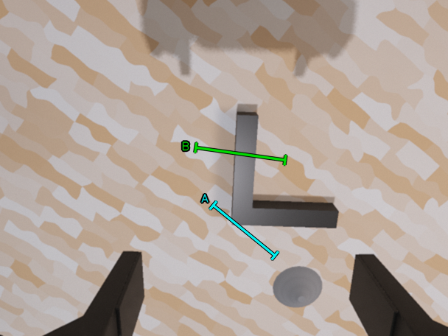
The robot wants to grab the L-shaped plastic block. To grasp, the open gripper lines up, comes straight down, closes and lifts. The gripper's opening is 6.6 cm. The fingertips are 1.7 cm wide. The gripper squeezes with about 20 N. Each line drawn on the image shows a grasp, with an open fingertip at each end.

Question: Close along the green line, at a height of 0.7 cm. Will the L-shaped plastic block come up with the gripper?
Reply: Yes.
